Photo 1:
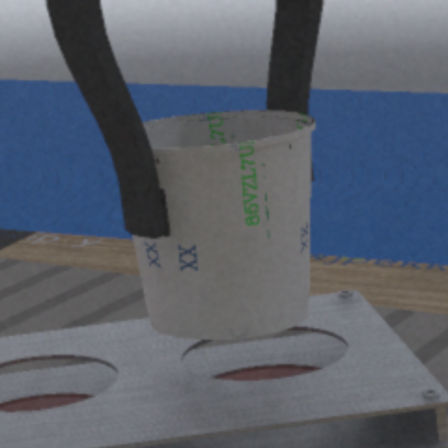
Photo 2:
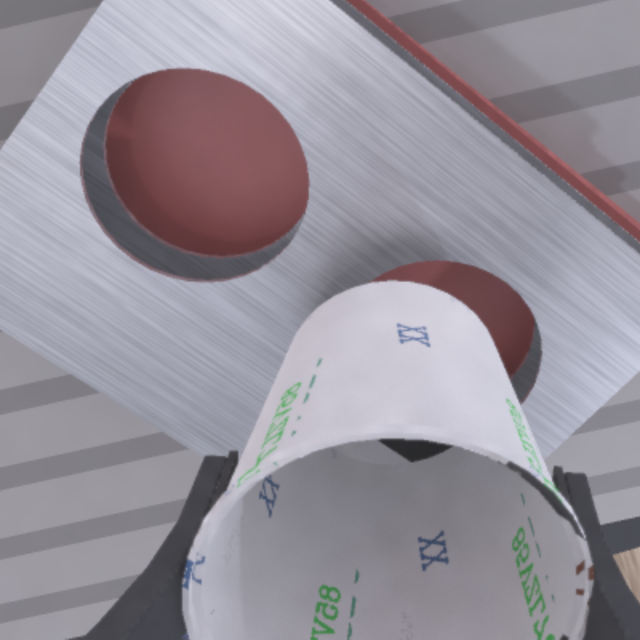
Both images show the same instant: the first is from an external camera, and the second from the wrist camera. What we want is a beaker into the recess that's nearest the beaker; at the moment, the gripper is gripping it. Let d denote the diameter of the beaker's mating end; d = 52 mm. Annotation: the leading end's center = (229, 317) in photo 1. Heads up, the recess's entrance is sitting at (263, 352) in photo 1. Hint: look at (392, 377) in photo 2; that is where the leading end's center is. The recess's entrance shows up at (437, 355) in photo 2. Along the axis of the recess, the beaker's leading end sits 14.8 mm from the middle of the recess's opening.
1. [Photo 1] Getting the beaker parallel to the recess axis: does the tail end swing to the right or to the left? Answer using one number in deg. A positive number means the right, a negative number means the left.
-1
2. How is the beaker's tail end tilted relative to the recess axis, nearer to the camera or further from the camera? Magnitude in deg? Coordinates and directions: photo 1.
2° further
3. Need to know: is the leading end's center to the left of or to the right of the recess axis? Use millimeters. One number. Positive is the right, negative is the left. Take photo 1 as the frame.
-10
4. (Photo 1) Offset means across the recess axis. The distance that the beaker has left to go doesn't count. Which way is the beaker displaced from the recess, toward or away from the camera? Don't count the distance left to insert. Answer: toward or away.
toward
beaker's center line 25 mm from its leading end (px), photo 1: (221, 243)
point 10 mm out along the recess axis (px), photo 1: (260, 323)
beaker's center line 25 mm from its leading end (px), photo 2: (392, 445)
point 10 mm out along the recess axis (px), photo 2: (437, 377)
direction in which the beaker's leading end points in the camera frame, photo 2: [-0.05, -0.31, 0.95]
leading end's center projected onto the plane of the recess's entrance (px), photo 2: (395, 343)
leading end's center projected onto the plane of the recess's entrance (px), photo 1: (234, 360)
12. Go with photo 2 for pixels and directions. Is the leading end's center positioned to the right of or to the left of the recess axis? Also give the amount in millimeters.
11 mm left
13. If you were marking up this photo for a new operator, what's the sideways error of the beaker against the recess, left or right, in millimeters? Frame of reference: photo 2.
Left, 11 mm
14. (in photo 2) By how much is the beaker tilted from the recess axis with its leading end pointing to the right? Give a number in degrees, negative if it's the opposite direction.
-2
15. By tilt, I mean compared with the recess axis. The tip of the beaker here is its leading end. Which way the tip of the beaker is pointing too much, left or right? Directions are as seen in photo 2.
It points too much to the left.
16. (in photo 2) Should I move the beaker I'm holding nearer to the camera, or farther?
I should move it farther.
